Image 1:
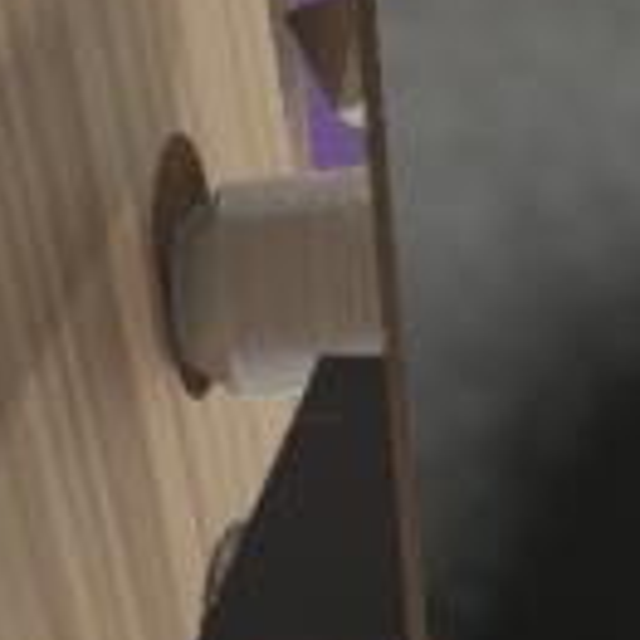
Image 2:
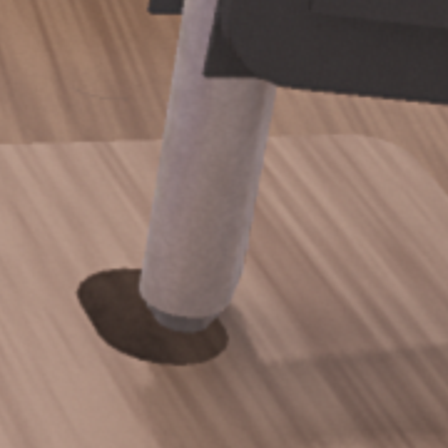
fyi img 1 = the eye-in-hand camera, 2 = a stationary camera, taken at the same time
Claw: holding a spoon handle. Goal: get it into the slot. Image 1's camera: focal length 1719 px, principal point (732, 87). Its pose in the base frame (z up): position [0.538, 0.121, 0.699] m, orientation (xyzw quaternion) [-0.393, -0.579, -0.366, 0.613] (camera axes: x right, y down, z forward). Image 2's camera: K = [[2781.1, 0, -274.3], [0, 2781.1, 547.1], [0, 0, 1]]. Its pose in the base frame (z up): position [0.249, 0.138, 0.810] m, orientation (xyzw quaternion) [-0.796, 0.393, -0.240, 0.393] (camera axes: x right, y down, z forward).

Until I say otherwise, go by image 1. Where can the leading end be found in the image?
(183, 297)
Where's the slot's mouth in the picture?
(190, 265)
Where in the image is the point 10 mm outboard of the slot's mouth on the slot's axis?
(325, 257)
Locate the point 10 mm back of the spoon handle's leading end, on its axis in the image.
(322, 279)
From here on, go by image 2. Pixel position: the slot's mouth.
(151, 315)
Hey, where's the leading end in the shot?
(186, 308)
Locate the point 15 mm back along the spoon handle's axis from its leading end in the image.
(206, 188)
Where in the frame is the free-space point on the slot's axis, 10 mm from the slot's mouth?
(166, 234)
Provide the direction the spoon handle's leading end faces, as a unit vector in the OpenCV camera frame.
[-0.04, 0.78, 0.62]
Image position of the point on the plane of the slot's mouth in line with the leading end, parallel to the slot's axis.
(185, 311)
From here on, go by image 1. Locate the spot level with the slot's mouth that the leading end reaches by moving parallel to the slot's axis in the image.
(177, 297)
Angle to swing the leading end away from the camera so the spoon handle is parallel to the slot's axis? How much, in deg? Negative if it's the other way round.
1
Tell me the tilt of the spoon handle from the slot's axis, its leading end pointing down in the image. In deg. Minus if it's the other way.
4
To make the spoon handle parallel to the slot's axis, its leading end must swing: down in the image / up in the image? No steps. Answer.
Up
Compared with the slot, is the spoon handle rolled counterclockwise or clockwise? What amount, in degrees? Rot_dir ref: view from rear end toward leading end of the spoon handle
32 degrees clockwise
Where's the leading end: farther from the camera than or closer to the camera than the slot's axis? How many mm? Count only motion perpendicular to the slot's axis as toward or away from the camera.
3 mm closer
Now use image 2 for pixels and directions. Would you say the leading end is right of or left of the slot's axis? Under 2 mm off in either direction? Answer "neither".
Right
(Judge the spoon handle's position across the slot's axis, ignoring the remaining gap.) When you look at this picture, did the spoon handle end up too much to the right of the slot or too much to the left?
right
